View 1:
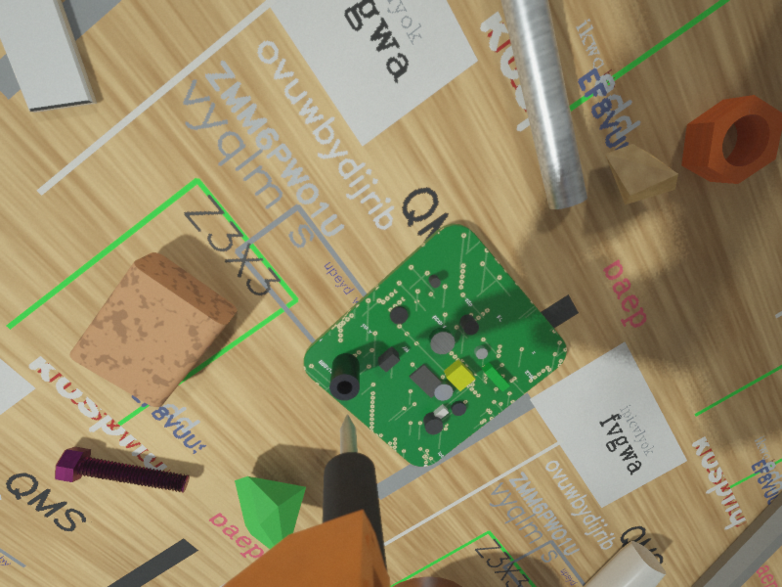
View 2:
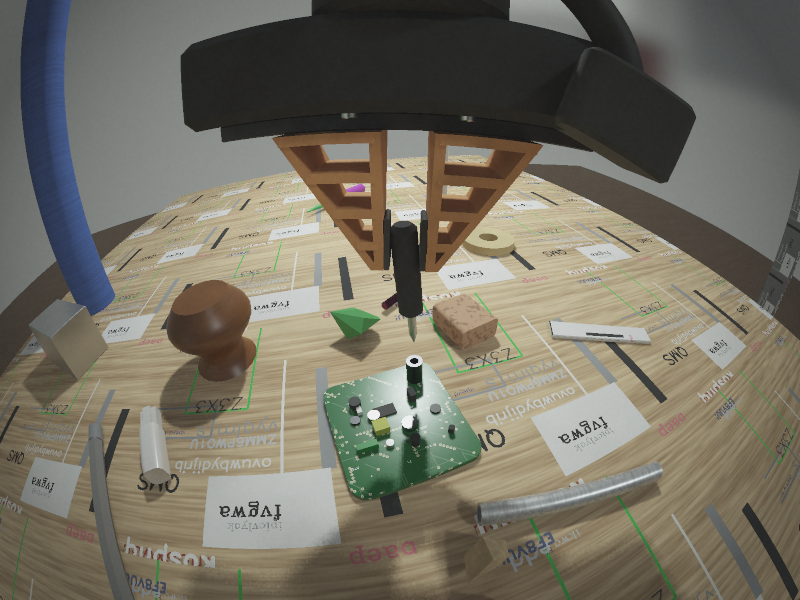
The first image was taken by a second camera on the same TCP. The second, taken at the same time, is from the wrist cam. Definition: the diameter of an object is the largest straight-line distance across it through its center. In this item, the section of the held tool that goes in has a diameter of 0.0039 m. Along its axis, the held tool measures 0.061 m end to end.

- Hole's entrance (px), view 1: (344, 387)
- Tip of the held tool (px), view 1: (347, 415)
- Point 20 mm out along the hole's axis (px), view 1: (342, 430)
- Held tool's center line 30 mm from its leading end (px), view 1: (351, 511)
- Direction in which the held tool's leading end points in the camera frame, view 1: [-0.12, -0.37, 0.92]
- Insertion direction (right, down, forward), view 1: [-0.08, -0.34, 0.94]
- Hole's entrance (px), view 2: (414, 360)
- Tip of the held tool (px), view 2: (413, 341)
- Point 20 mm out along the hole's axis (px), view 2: (413, 331)
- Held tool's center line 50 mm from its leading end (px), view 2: (405, 248)
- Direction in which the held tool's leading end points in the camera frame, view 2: [0.09, 0.83, 0.55]
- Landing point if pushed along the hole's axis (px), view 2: (414, 362)
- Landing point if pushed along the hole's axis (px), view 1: (348, 386)

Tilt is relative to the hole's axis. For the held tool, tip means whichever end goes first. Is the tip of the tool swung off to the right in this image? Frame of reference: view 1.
No.

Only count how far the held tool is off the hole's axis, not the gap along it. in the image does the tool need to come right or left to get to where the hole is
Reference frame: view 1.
left

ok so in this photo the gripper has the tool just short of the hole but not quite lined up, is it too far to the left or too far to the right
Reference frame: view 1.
too far to the right

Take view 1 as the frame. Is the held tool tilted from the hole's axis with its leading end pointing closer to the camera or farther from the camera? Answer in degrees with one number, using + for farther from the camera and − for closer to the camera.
-2

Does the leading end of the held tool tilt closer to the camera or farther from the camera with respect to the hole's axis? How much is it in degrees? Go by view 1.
Closer, 2°
